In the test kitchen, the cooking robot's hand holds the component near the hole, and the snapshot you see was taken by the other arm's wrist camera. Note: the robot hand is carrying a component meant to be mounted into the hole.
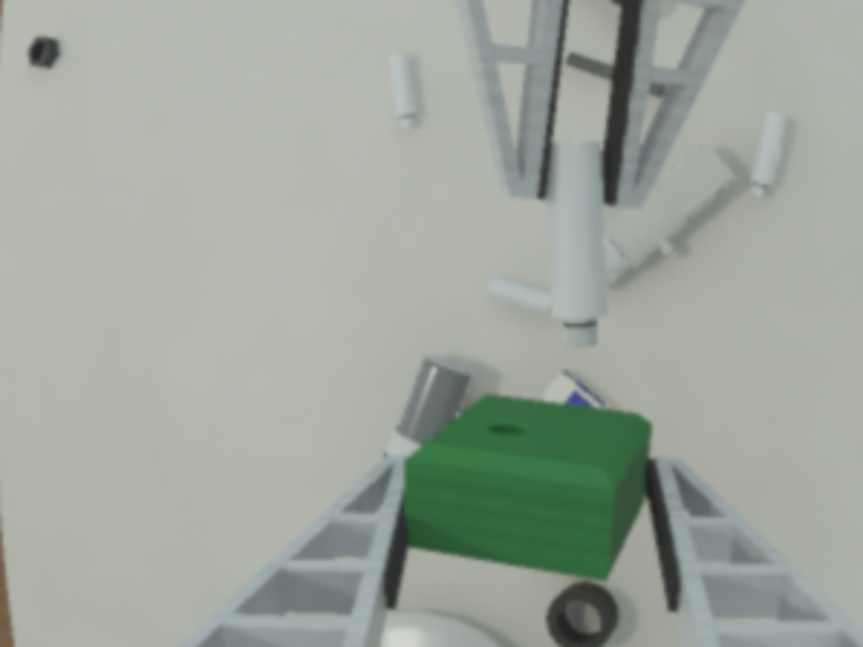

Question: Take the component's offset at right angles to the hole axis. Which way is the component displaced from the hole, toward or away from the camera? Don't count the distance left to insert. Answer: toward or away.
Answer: away
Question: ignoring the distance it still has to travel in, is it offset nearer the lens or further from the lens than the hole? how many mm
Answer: further from the lens, 8 mm
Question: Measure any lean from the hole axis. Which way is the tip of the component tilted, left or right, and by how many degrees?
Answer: Right, 6 degrees
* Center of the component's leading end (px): (581, 344)
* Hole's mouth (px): (507, 428)
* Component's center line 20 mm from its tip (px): (575, 216)
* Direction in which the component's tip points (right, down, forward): [0.05, 0.95, 0.31]
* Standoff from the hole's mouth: 12 mm
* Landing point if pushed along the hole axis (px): (576, 416)
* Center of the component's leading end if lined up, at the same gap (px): (511, 352)
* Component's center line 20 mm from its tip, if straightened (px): (589, 216)
